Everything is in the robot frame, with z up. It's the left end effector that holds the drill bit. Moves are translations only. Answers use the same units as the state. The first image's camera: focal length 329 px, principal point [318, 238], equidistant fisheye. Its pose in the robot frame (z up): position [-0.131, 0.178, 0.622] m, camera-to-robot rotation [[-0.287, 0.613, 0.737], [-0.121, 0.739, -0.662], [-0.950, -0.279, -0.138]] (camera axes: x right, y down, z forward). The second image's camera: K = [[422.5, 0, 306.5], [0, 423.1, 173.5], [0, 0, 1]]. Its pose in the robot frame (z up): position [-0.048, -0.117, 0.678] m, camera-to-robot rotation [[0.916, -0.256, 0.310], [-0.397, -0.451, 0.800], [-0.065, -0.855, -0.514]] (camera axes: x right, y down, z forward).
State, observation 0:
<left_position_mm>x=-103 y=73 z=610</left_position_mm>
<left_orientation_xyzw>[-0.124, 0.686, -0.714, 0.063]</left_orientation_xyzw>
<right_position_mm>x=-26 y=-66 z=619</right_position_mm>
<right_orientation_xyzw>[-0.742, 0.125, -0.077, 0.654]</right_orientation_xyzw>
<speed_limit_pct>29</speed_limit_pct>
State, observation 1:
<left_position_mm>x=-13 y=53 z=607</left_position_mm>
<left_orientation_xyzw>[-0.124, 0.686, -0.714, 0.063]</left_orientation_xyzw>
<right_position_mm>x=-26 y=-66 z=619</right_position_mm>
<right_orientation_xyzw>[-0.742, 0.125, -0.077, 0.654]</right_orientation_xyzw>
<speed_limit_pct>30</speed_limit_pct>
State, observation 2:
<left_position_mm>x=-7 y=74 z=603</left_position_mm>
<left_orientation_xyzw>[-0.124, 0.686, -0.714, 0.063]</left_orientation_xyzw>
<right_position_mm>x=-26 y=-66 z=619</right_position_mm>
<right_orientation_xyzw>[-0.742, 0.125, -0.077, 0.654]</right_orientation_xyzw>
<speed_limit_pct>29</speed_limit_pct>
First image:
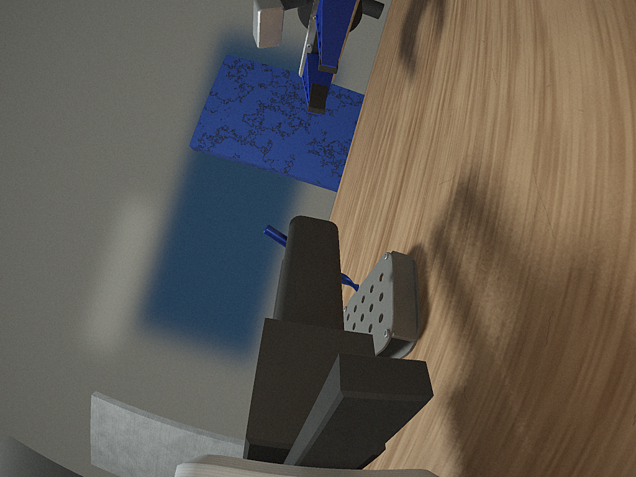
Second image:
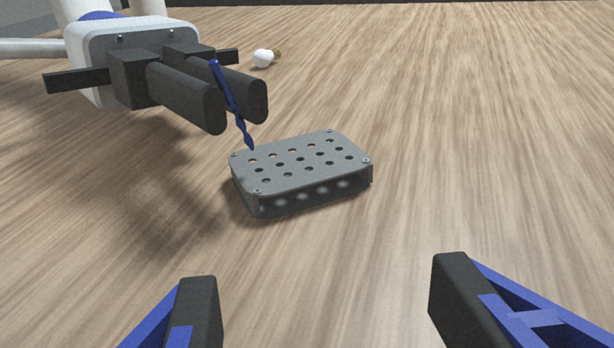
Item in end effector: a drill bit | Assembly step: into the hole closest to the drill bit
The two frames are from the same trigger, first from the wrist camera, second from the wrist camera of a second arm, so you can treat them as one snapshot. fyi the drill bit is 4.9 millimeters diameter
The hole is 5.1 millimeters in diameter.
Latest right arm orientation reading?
[-0.742, 0.125, -0.077, 0.654]
